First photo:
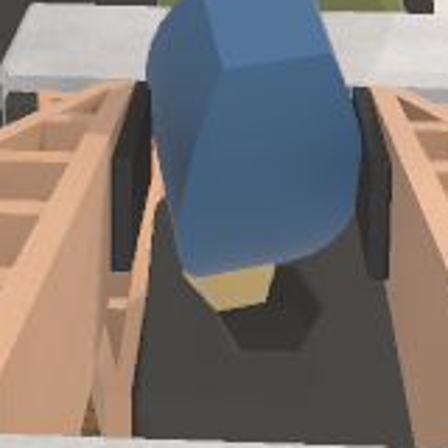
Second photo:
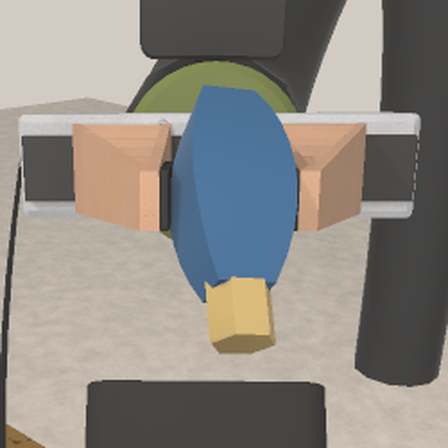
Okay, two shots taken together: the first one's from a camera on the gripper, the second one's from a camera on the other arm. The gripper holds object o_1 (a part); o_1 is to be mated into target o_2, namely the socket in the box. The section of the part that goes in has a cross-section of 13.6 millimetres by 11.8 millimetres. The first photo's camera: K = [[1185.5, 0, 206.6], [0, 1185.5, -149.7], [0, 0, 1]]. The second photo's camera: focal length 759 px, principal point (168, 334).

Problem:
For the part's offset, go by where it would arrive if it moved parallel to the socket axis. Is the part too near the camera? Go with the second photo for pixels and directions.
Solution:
No
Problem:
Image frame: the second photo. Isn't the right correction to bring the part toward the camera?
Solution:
Yes
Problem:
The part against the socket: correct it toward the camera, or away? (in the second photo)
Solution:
toward the camera
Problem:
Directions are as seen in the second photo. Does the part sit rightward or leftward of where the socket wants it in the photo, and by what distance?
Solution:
Rightward, 5.3 mm
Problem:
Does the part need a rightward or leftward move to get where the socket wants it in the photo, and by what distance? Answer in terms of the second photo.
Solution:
Leftward, 5.3 mm
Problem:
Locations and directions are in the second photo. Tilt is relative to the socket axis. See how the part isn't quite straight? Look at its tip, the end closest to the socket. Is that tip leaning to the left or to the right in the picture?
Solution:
Right
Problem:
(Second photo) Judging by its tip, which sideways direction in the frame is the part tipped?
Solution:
Right
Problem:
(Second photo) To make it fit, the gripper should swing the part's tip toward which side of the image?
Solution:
Left
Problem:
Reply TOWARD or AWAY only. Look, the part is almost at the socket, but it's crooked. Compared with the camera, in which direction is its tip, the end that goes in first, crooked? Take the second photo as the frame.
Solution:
TOWARD
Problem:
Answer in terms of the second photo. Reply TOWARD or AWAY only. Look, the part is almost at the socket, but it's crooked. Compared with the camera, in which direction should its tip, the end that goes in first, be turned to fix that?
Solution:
AWAY
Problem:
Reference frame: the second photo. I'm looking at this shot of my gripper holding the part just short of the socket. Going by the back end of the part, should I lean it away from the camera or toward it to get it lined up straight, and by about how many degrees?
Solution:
Toward the camera, 5.8°
